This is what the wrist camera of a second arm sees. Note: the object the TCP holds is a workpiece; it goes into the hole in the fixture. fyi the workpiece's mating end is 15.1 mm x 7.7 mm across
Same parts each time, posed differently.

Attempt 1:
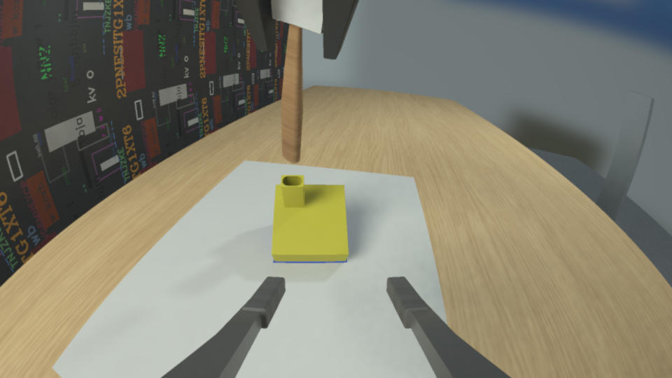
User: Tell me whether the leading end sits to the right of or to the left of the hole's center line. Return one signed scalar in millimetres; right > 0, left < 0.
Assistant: 0
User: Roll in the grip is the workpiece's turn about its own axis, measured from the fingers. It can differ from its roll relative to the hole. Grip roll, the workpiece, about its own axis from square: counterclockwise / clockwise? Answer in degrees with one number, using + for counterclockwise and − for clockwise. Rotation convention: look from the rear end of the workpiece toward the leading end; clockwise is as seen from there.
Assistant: -16
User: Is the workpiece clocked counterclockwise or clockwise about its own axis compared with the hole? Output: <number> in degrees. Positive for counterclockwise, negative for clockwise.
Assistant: -33
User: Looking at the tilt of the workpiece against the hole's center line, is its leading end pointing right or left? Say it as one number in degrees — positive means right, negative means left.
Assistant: -3

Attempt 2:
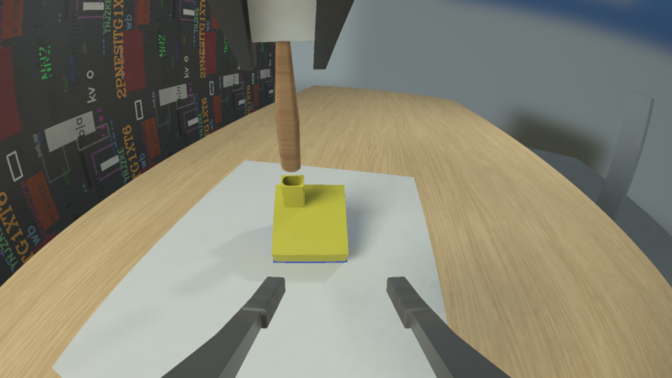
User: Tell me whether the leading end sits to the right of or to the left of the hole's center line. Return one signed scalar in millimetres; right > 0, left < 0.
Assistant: 0
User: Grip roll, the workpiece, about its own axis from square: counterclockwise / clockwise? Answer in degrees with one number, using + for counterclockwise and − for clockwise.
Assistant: 0
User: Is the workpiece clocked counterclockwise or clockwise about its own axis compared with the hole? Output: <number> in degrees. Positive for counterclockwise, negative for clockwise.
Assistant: 0
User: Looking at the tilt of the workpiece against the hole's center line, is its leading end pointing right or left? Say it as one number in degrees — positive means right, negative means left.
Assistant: 0
